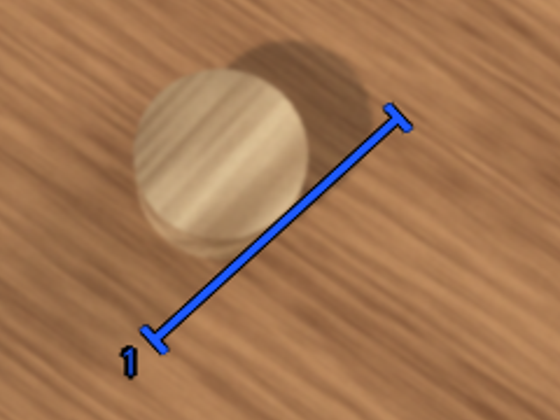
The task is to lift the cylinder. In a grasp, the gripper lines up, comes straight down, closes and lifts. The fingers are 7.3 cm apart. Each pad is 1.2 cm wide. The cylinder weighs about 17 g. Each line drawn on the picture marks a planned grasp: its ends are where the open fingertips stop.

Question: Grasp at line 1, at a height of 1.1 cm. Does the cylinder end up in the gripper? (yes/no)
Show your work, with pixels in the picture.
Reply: Open fingertips: [154, 339] and [398, 117]
Way in: clear.
The fingers overlap it by 1.4 cm from their tips.
They meet a corner or a slope.
That's too steep for friction to hold.
Answer: no
